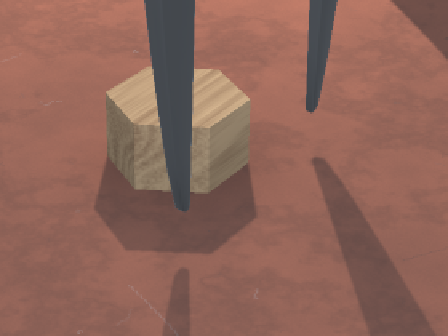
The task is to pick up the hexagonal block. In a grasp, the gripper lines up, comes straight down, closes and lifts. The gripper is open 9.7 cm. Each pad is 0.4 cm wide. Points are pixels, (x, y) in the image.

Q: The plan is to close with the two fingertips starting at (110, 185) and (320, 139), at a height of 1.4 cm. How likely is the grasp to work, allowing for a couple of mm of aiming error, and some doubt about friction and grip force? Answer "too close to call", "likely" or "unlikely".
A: unlikely
